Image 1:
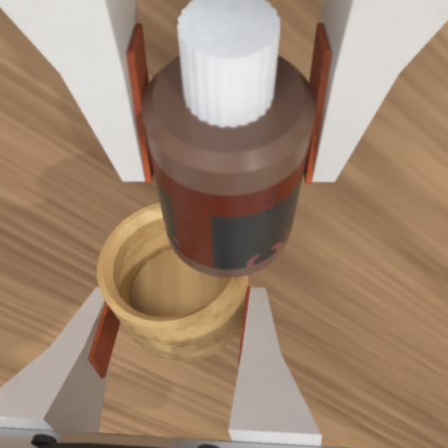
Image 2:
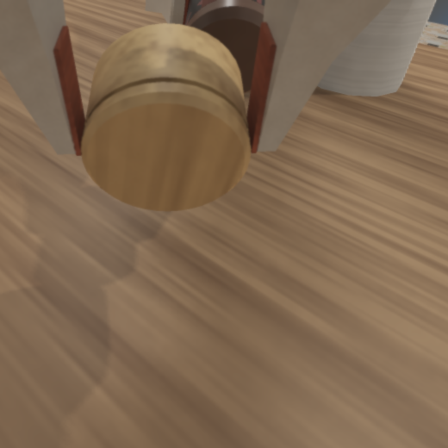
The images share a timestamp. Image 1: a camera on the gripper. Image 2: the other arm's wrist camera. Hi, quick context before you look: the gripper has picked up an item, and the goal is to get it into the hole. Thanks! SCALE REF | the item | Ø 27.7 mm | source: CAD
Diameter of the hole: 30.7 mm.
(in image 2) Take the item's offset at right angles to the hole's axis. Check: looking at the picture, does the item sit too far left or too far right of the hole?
Too far right
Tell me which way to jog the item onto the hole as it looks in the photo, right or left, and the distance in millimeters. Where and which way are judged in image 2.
Left, 16.9 millimeters
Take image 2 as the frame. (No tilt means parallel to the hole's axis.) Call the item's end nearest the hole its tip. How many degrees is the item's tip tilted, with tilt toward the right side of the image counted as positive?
-7°
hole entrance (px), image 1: (169, 259)
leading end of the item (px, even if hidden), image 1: (228, 226)
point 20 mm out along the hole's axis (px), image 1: (148, 210)
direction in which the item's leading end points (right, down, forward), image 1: [0.01, 0.44, 0.90]
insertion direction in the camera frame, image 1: [0.13, 0.49, 0.86]
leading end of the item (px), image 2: (230, 60)
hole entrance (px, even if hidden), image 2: (167, 95)
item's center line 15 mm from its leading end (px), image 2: (233, 26)
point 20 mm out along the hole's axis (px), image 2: (168, 48)
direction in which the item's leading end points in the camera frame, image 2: [-0.15, 0.86, -0.49]
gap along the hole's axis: 14.2 mm
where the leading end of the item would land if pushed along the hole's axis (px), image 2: (233, 94)
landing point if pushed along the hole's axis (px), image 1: (235, 260)
